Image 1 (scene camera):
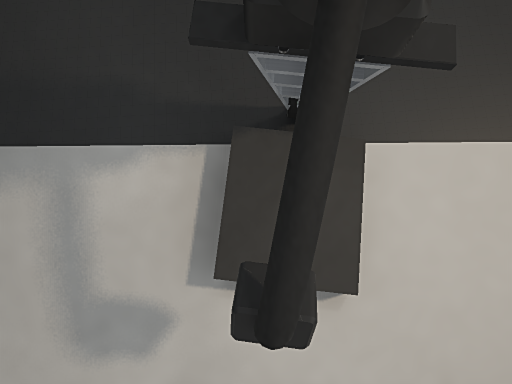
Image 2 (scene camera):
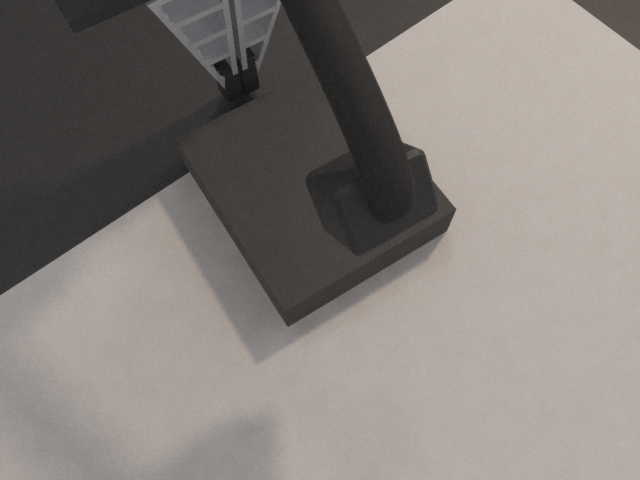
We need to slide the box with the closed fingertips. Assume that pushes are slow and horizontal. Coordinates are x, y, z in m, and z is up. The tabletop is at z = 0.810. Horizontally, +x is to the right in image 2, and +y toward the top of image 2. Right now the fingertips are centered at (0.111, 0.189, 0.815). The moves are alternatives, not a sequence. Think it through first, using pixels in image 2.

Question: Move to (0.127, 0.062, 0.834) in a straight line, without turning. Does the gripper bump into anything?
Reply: Path of the gripper's tip: (239, 88) to (255, 319)
Height above the table: 0.005 m to 0.024 m
After 0.018 m, a finger hits the box at (254, 99).
Answer: Yes.

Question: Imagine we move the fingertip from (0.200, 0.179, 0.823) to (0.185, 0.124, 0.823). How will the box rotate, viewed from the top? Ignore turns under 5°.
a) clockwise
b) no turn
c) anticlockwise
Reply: Center of mass: (311, 185)
Path: (419, 92) to (395, 192)
Looking along the push, its line passes 0.037 m left of the center of mass.
Pushing on the left turns it clockwise.
Answer: a

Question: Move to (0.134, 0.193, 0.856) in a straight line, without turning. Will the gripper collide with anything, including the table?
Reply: Path of the gripper's tip: (239, 88) to (279, 18)
Height above the table: 0.005 m to 0.046 m
Nothing is in the way.
Answer: No
